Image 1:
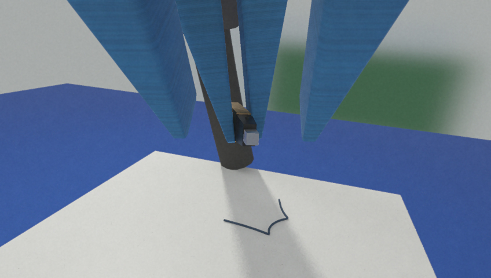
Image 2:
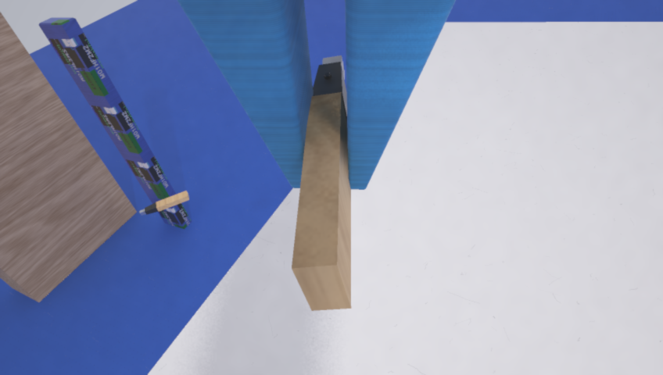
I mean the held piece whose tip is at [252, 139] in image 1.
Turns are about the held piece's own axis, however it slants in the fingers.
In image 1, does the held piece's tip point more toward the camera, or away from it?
toward
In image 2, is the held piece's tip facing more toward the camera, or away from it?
away
